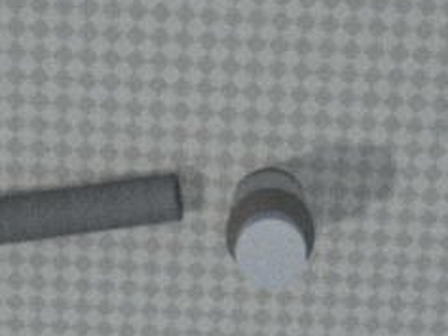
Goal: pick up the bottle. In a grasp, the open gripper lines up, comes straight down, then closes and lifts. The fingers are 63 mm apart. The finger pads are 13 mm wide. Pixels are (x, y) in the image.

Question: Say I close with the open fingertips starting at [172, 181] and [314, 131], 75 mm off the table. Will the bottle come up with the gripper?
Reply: No.
